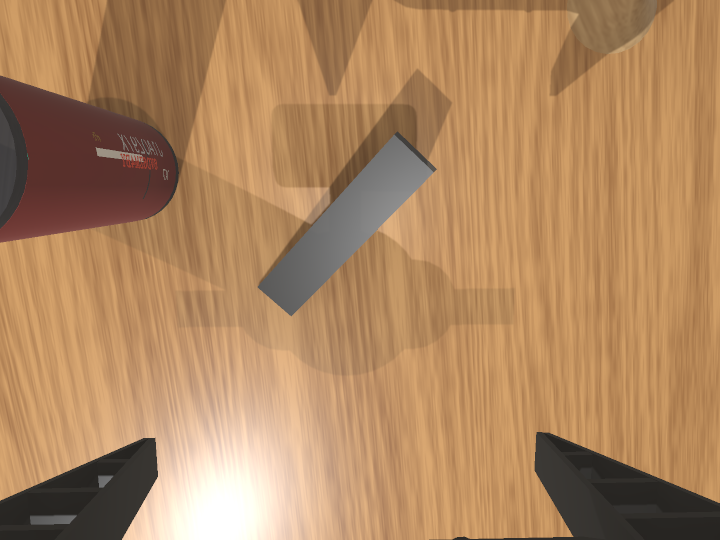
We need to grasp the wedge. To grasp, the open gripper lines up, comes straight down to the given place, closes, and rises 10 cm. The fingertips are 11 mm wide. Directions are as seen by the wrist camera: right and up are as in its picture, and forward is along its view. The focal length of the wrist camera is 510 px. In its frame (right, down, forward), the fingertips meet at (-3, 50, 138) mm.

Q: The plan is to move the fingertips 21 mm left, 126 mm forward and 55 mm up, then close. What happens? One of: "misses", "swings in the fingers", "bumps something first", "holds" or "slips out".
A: slips out

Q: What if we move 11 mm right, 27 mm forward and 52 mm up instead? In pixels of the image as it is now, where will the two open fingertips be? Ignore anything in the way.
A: (223, 263) and (538, 261)

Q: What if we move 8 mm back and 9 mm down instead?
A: (144, 504) and (545, 497)

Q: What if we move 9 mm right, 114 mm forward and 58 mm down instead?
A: (267, 489) and (474, 486)

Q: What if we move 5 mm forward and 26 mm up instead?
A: (164, 356) and (529, 352)

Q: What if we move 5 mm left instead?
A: (138, 457) and (517, 451)

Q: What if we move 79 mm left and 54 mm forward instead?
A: (1, 404) and (276, 400)

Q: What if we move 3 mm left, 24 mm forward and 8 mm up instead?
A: (176, 405) and (498, 401)

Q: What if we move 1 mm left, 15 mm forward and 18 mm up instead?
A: (172, 376) and (513, 372)
